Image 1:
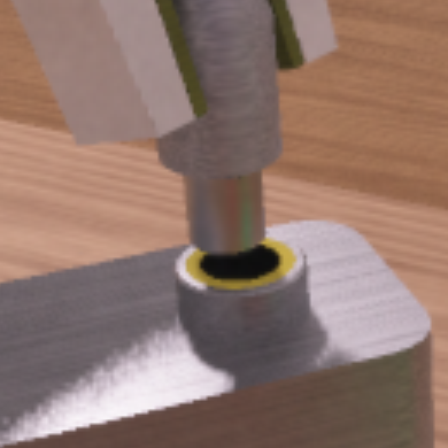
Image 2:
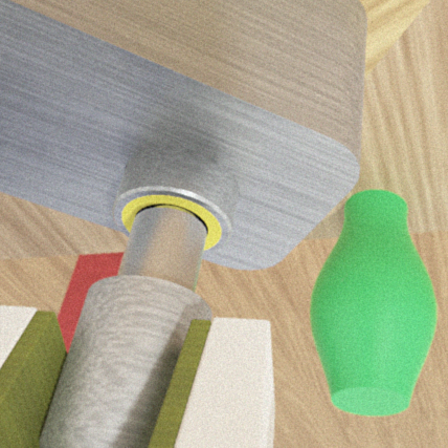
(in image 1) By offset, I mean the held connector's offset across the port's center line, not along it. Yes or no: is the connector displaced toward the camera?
No
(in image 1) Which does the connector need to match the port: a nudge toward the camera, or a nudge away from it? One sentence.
It needs a nudge toward the camera.
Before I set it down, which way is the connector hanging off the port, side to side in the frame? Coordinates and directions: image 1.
Left
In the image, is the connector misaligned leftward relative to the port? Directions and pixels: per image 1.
Yes
